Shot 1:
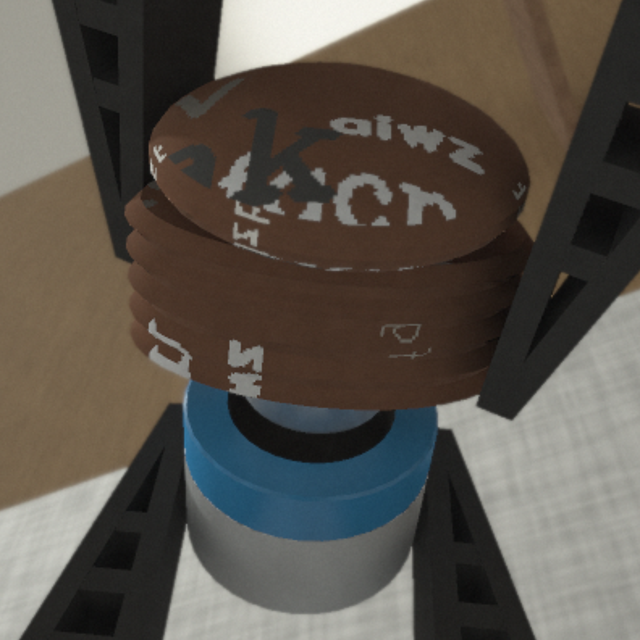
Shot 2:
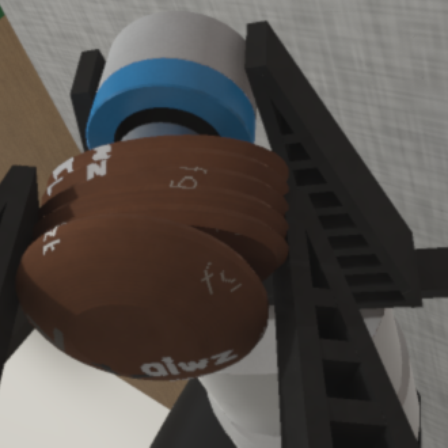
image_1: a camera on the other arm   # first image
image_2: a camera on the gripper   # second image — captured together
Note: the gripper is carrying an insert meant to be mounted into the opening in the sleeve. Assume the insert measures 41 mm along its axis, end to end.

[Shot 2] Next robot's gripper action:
It's lined up and straight, so push it straight in.
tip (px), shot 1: (314, 384)
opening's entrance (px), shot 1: (311, 401)
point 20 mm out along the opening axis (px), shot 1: (323, 281)
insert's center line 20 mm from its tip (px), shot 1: (328, 259)
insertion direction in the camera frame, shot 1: [-0.07, 0.80, 0.60]
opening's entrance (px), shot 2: (168, 147)
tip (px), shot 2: (167, 157)
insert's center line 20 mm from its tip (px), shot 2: (152, 236)
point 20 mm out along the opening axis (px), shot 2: (154, 227)
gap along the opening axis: 2.8 mm
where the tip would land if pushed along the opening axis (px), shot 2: (168, 146)
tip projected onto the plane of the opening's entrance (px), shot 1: (312, 399)
